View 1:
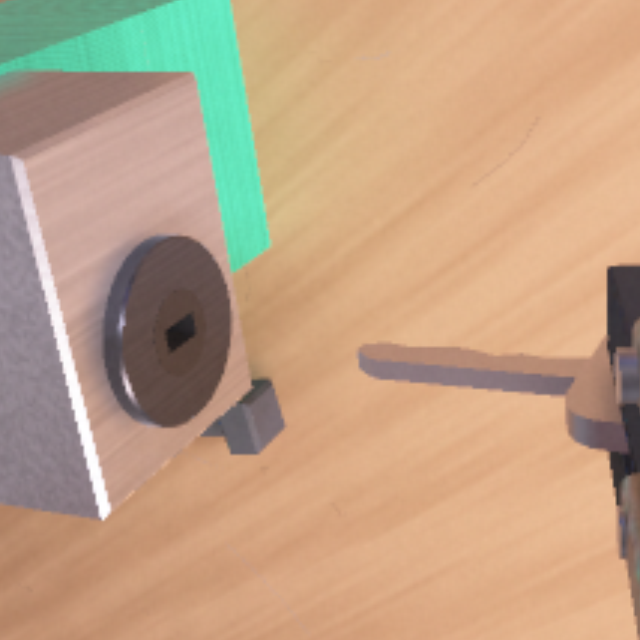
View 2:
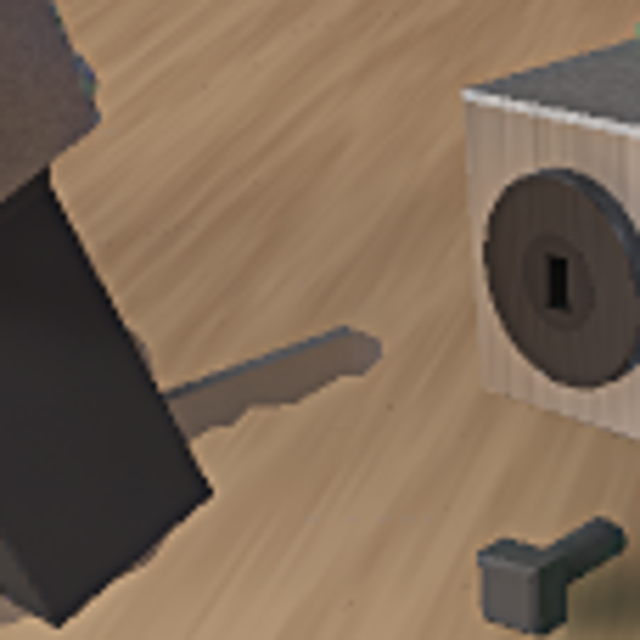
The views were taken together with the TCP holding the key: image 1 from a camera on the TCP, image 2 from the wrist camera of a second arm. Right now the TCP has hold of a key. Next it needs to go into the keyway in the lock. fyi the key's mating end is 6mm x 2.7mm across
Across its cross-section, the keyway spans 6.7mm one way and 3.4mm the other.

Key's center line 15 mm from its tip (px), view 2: (268, 386)
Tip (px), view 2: (374, 346)
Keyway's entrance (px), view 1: (180, 332)
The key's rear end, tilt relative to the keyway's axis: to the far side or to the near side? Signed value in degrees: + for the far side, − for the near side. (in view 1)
0
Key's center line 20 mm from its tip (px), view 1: (506, 369)
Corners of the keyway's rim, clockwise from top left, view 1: (164, 331), (191, 311), (196, 333), (169, 354)
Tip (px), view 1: (361, 356)
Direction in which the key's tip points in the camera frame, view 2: [0.72, -0.34, 0.61]
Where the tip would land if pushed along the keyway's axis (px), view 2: (551, 280)
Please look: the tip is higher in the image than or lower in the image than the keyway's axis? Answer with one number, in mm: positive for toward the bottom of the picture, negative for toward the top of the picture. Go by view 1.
1.0
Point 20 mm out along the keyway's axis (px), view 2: (431, 330)
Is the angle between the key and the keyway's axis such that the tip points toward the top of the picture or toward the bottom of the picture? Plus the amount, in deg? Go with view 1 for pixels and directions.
0 degrees
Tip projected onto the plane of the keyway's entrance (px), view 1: (181, 339)
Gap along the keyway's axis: 27.5 mm
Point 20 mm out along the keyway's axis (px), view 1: (309, 344)
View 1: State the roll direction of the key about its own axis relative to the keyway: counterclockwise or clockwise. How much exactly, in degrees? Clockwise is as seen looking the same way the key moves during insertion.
Hard to tell from this view: somewhere between 20 degrees clockwise and 8 degrees counterclockwise. I'd look again from closer, or from another side.
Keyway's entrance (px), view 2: (557, 283)
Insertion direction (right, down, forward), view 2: [0.72, -0.34, 0.60]
